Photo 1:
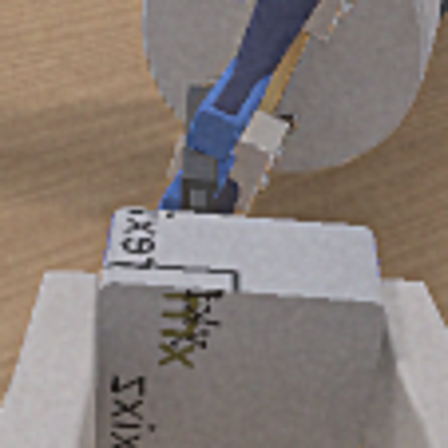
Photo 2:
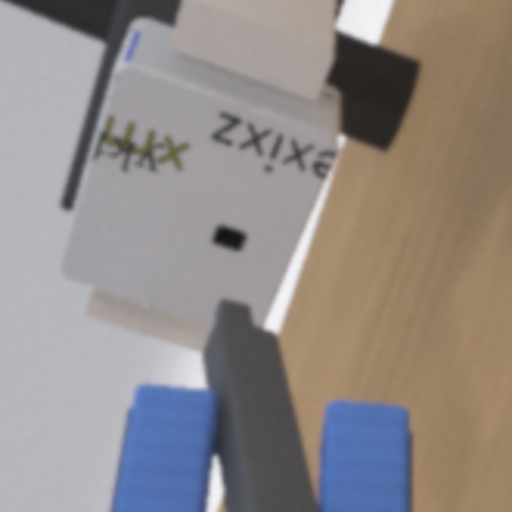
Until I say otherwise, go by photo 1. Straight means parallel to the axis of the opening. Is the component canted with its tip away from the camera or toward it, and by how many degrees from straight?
Tip toward the camera, 11°
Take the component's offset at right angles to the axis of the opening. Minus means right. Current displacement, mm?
7.9 mm
